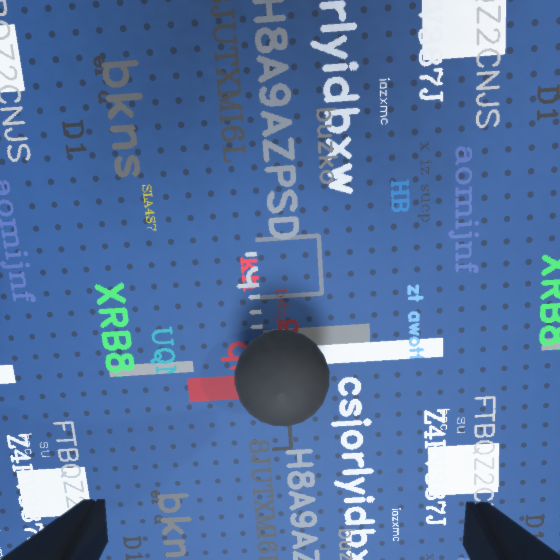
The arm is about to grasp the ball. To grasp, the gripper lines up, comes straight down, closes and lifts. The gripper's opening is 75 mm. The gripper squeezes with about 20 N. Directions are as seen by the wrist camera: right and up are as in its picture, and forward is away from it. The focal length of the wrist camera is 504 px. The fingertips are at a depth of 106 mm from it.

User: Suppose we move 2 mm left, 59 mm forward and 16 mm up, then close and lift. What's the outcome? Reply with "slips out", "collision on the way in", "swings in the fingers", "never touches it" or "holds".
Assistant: never touches it

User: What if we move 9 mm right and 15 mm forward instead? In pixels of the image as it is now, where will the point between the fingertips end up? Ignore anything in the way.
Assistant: (320, 490)

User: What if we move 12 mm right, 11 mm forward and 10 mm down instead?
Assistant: (336, 540)
